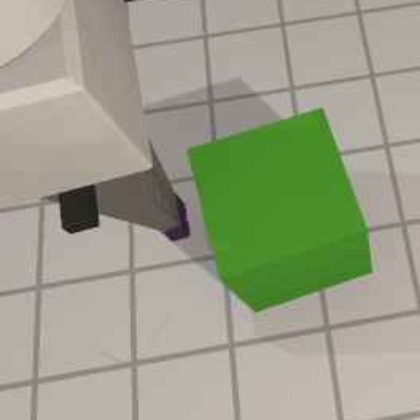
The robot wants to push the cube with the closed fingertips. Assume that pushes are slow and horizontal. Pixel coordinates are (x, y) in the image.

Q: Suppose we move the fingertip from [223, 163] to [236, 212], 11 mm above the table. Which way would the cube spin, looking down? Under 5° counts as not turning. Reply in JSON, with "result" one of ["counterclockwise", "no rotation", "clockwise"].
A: {"result": "counterclockwise"}
